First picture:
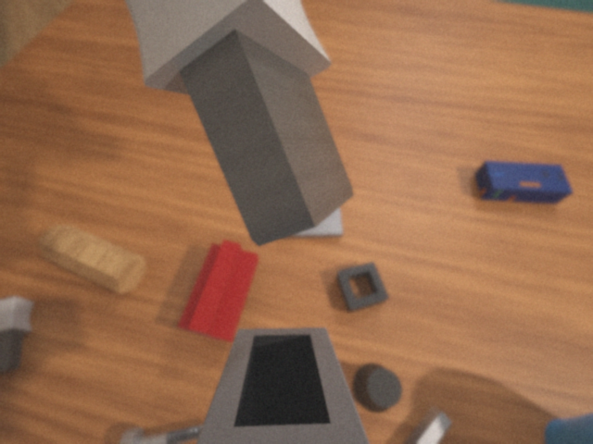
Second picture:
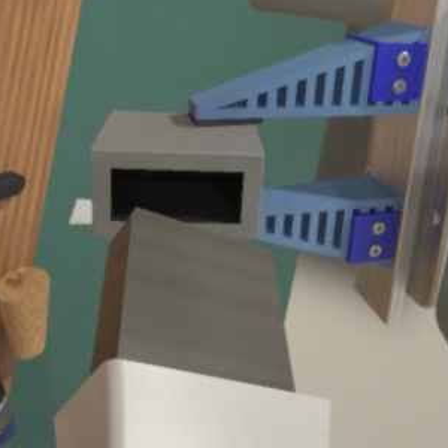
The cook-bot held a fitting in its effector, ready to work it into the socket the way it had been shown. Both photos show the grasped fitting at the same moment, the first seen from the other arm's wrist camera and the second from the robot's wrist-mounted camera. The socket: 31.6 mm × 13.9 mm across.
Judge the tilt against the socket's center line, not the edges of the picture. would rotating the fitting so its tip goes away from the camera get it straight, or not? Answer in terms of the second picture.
yes

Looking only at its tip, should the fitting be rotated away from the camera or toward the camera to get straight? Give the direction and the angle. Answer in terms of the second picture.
Away from the camera, 22°

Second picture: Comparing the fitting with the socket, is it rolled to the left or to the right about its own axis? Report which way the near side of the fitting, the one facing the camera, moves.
Right

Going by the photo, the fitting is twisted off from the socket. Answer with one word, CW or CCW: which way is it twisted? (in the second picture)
CW

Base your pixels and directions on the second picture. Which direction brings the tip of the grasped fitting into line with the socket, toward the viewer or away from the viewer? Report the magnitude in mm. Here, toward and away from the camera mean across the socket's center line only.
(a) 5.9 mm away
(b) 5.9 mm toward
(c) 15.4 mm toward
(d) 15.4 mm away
a

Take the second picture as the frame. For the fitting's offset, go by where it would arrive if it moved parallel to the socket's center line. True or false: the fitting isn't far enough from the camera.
True

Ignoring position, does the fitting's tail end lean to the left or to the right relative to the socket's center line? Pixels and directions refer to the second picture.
Right

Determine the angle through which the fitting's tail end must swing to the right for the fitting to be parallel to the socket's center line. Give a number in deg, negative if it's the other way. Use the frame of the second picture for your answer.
-3

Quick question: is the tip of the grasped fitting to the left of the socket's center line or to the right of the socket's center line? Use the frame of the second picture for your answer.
Right
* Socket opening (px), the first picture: (282, 367)
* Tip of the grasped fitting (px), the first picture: (314, 216)
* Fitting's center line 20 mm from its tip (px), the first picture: (271, 109)
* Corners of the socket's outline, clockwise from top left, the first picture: (253, 335), (310, 334), (331, 423), (233, 427)
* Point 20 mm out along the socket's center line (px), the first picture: (282, 265)
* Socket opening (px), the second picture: (177, 196)
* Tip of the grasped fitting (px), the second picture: (192, 244)
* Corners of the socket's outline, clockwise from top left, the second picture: (110, 168), (244, 171), (240, 224), (110, 221)
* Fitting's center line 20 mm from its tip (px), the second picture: (194, 360)
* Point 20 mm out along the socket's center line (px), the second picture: (173, 243)
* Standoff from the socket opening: 29.5 mm
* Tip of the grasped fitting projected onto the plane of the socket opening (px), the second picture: (194, 174)
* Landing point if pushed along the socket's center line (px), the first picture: (314, 378)

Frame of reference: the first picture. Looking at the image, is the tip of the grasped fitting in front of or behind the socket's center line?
In front

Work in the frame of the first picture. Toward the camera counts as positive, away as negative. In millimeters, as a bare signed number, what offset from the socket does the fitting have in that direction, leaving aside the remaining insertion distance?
3.5

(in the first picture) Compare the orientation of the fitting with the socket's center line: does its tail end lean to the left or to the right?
Left

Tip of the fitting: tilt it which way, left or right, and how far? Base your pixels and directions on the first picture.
22° to the left
